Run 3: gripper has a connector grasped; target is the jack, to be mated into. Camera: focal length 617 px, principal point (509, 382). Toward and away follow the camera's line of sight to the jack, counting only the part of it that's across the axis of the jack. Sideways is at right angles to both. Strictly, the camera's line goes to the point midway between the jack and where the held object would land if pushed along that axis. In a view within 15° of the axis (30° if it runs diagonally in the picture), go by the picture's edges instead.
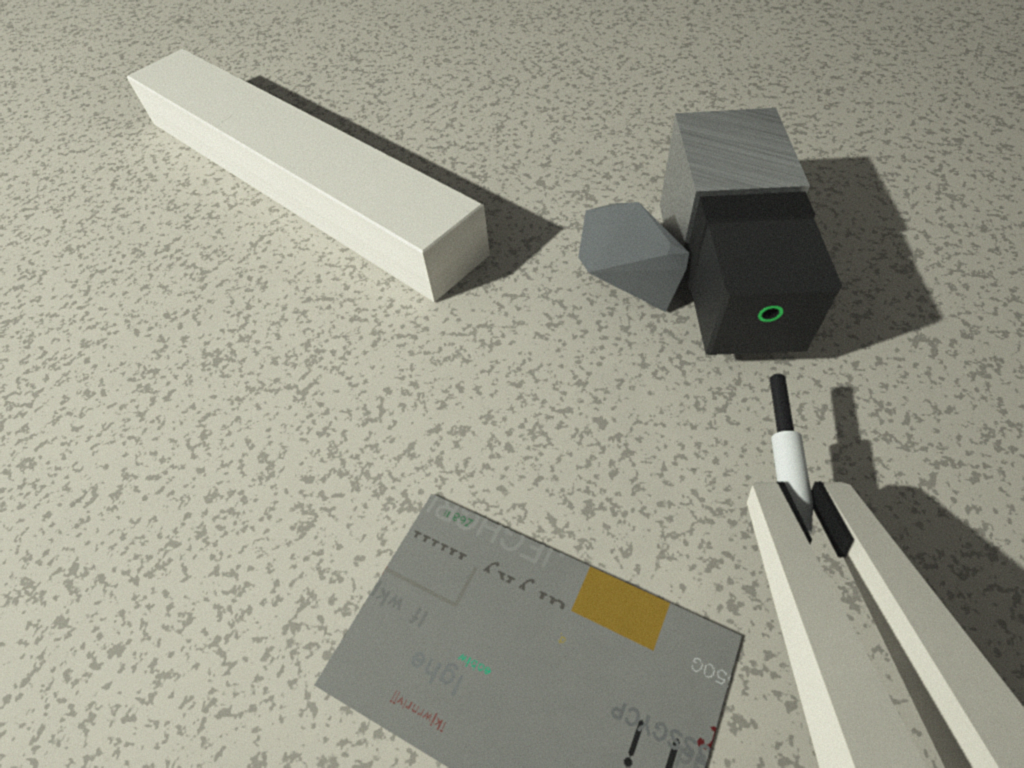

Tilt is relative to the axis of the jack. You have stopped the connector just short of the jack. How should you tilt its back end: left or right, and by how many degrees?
Right, 6°
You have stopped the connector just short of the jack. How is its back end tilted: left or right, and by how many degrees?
Left, 6°
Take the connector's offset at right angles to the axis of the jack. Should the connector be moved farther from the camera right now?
No
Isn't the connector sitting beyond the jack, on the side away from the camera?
Yes
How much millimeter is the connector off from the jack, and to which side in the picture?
3.0 mm to the left
